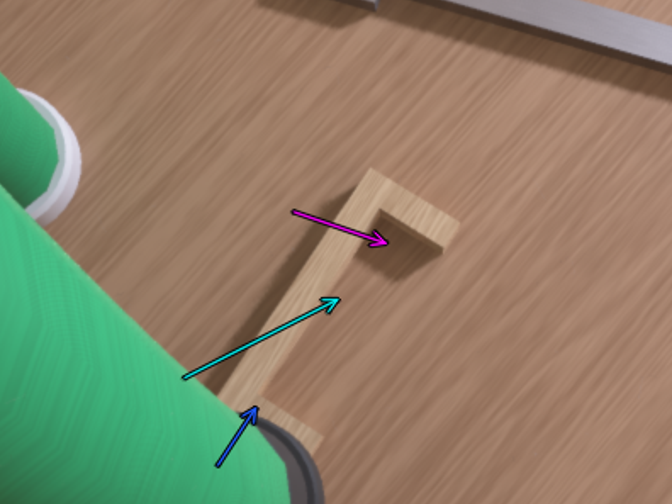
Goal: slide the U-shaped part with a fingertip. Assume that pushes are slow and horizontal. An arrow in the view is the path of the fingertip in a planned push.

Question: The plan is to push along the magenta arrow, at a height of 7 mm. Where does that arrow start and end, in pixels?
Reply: From [293, 211] to [385, 243]

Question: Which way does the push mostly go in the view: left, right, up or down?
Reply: right

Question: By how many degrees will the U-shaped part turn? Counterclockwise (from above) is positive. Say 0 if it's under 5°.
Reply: -24
